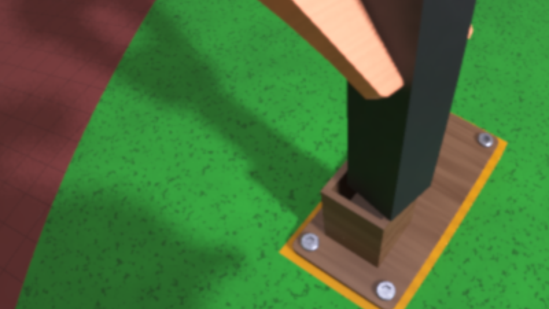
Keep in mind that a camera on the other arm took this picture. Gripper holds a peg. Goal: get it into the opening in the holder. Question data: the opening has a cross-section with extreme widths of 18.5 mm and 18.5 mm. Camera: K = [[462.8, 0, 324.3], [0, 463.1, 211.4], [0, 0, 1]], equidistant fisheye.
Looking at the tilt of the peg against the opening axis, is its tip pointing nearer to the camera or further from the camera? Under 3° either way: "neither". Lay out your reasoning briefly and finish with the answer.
If it were straight, the peg would be seen about 32° from end-on
It's seen about 33° from end-on
Its tail end leans 33 - 32 = 1° further from the camera, so its tip points nearer to the camera
So: neither

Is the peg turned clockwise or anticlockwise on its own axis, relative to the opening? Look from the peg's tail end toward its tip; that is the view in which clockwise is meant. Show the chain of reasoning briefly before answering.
Across its tip, its midline runs from x=369, y=169 to x=409, y=203
Matched to the opening, that would run from x=366, y=173 to x=412, y=199
So it's rolled about 11° clockwise
So: Clockwise

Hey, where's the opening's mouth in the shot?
x=372, y=183

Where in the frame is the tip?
x=389, y=186

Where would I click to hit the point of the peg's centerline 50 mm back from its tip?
x=404, y=64

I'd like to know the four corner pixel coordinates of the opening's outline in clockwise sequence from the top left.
x=364, y=149, x=413, y=177, x=381, y=220, x=330, y=189

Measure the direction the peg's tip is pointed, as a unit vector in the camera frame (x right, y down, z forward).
[0.04, 0.49, 0.87]

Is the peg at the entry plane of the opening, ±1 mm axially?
Yes

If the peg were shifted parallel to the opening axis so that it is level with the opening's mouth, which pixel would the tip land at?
x=389, y=186

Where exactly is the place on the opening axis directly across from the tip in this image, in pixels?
x=372, y=182
